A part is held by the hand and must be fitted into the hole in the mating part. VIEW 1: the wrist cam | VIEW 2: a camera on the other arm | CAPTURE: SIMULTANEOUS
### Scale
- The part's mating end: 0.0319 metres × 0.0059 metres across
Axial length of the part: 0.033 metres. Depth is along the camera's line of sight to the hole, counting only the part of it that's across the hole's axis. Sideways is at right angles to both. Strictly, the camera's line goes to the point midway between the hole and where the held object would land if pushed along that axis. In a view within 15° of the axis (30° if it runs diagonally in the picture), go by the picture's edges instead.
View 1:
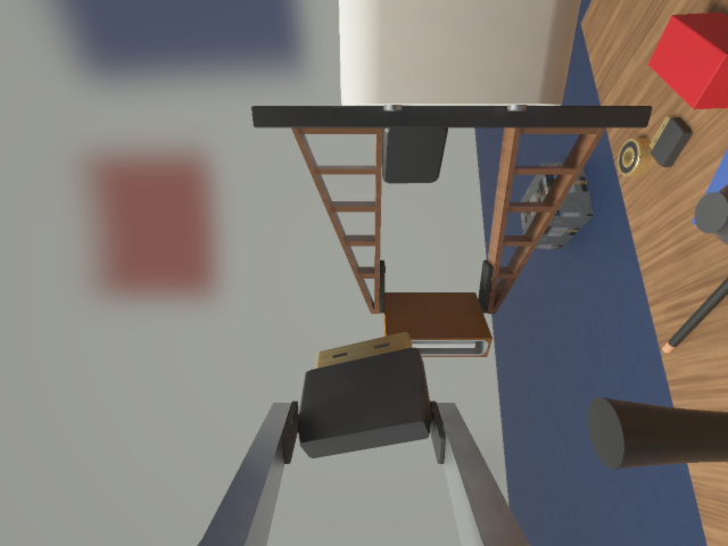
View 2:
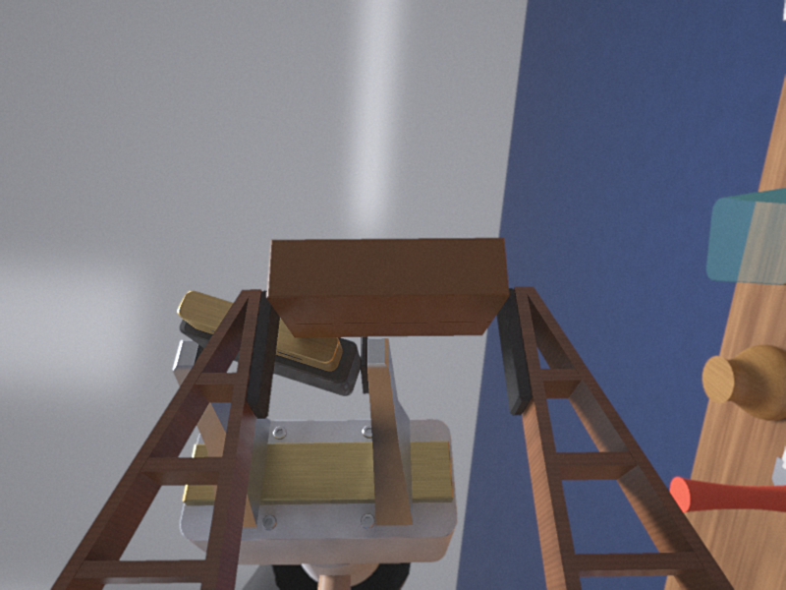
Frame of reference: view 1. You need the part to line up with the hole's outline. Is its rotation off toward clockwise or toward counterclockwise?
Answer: It's off toward counterclockwise.
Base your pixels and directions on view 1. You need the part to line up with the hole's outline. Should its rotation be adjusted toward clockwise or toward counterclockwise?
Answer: It should be adjusted toward clockwise.
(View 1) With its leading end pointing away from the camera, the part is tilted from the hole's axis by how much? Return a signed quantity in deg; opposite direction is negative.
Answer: 0.1
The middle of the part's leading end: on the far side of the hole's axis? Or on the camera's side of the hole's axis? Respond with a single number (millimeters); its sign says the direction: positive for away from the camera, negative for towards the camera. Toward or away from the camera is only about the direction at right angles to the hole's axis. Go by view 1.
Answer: -5.0
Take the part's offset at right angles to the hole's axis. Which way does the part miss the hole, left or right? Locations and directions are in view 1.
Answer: left
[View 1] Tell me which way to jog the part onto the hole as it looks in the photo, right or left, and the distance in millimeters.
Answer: Right, 24.6 millimeters
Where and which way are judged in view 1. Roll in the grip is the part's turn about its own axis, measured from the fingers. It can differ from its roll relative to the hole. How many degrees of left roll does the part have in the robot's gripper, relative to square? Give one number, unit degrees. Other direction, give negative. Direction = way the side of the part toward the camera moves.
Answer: 18.3
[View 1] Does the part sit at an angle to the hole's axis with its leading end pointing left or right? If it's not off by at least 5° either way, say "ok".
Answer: ok
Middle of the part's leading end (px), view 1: [363, 347]
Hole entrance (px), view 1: [437, 347]
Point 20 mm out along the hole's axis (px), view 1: [448, 398]
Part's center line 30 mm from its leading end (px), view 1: [363, 431]
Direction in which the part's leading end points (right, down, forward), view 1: [0.00, -0.59, 0.81]
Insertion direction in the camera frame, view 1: [0.00, -0.59, 0.81]
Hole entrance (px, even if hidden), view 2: [388, 313]
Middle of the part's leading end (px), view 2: [257, 325]
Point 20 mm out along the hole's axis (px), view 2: [388, 338]
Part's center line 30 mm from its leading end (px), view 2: [286, 358]
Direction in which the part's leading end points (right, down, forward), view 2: [0.01, -0.33, -0.95]
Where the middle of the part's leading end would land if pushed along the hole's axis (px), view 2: [255, 323]
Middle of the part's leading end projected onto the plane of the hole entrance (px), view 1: [363, 343]
